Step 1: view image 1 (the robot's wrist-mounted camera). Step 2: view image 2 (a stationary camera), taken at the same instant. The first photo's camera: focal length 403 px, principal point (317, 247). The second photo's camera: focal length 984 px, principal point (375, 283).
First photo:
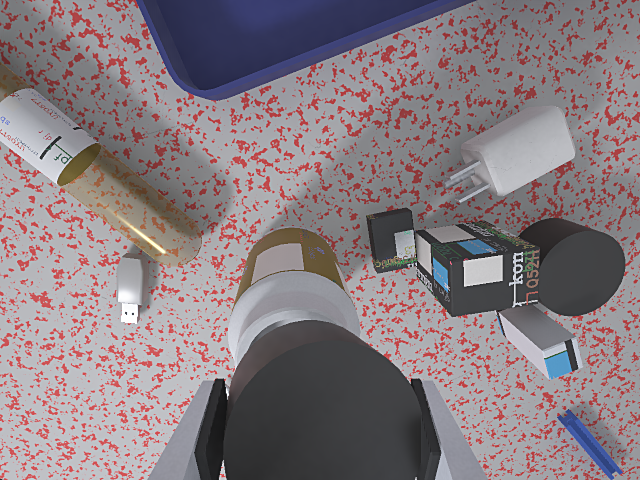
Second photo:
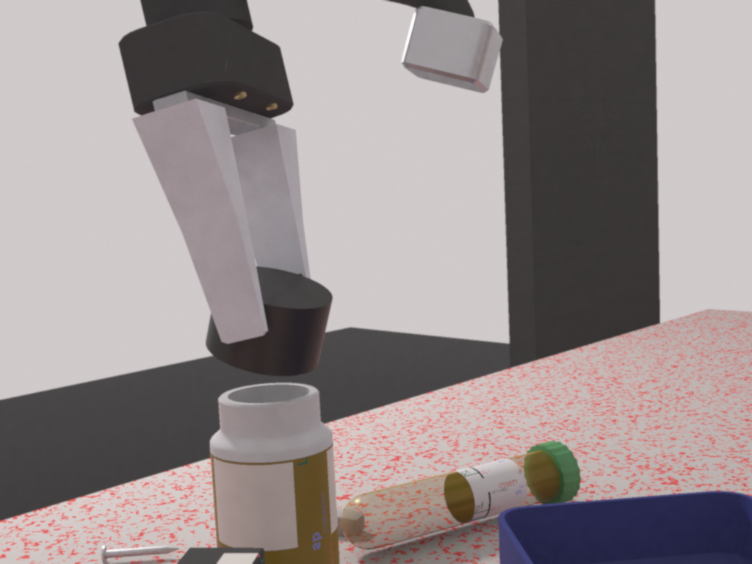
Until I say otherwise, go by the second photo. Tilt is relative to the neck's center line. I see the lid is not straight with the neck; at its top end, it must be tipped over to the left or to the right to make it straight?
It must be tipped to the left.
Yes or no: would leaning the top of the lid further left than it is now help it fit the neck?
yes
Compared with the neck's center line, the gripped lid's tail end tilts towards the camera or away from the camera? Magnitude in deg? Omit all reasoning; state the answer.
Towards, 13°
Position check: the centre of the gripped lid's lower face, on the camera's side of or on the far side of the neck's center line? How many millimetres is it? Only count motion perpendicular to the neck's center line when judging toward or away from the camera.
Camera's side, 2.8 mm
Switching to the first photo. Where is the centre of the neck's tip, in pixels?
(296, 363)
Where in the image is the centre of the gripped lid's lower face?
(308, 398)
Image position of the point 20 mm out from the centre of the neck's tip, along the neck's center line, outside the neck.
(297, 401)
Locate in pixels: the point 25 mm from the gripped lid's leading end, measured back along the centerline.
(324, 435)
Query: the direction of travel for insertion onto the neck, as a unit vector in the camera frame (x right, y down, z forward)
[-0.08, -0.29, 0.95]
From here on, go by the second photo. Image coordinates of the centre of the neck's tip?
(268, 393)
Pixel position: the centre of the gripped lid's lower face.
(262, 351)
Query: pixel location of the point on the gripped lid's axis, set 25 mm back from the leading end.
(273, 295)
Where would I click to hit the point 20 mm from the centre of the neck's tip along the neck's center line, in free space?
(265, 346)
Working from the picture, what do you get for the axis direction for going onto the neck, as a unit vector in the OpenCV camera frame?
[0.05, 0.99, 0.11]
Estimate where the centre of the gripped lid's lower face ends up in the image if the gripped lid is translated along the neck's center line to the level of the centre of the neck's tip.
(265, 395)
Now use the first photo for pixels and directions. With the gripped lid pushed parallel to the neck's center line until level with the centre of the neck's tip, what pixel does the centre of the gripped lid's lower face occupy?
(305, 363)
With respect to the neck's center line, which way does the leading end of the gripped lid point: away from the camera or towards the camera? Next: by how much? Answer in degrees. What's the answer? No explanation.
Away, 17°
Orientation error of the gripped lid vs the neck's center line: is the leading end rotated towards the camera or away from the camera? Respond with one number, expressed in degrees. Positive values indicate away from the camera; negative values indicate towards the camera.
17
